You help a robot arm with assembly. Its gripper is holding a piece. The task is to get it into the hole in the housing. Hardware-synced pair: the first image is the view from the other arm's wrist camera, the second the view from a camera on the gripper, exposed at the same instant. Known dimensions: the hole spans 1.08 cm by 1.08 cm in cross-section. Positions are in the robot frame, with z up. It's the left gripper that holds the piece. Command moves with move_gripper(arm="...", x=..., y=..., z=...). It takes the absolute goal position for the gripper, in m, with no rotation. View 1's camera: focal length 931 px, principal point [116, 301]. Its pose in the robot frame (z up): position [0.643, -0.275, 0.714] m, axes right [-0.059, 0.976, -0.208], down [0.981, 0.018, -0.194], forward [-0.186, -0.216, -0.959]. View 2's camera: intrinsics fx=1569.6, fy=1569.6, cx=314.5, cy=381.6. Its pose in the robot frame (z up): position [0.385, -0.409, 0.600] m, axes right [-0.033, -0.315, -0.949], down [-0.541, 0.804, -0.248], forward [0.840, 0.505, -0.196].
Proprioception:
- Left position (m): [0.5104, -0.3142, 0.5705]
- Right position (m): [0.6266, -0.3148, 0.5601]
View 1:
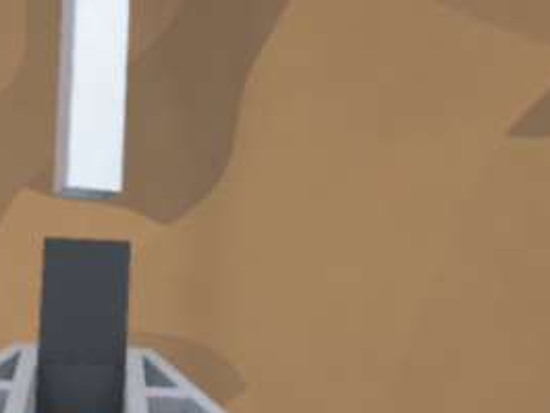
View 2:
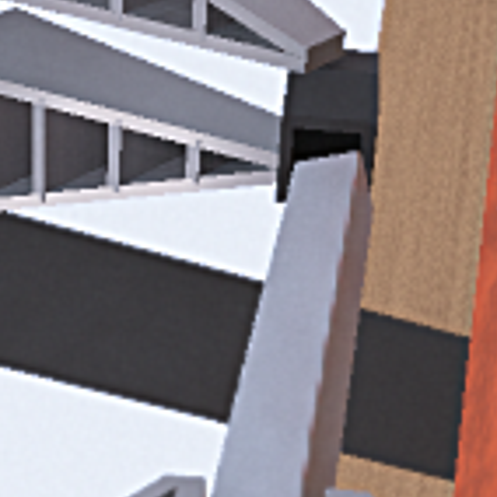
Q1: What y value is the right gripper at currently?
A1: -0.3148 m
